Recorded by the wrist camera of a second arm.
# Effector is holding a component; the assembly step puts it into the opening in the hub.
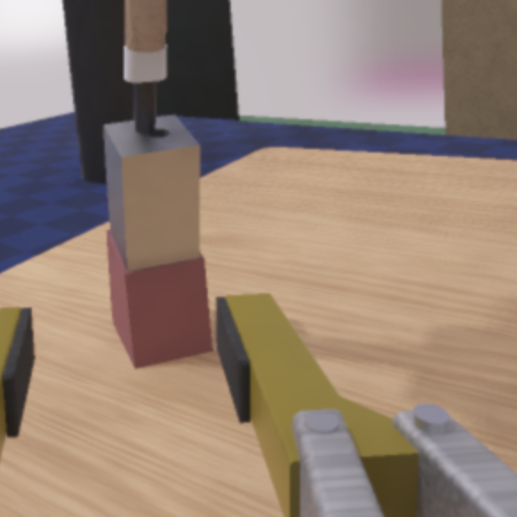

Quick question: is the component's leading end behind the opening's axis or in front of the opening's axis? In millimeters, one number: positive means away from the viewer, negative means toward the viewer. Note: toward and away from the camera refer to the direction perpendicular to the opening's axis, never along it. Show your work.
Tip at [145, 129], opening at [158, 133]
Gap along the axis ≈ 0.5 mm
Pushed straight in, it lands at [145, 131]
Its miss has a component of 2.1 px away from the viewer
Scale that way ≈ 1.39 px/mm
Offset = 2.1 / 1.39 = 1.5 mm
=> 1.5
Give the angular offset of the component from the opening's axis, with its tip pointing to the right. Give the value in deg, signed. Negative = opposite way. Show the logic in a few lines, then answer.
Tip at [145, 129]
30 mm back along its center line: [145, 34]
If it were straight, that would be at [141, 34]
The difference has a component of 3.7 px to the right
At about 3.51 px/mm, that's 3.7 / 3.51 = 1.1 mm
Its rear end leans asin(1.1 / 30) = 2° that way, so its tip points to the left
=> -2
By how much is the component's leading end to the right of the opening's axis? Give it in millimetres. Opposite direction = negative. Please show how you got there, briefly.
Tip at [145, 129], opening at [158, 133]
Gap along the axis ≈ 0.5 mm
Pushed straight in, it lands at [145, 131]
Its miss has a component of 13.4 px to the left
Scale that way ≈ 3.31 px/mm
Offset = 13.4 / 3.31 = 4.0 mm
=> -4.0
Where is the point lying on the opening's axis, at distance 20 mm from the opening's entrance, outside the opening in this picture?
[156, 70]
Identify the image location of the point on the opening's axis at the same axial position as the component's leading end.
[158, 131]
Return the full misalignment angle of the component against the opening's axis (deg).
2
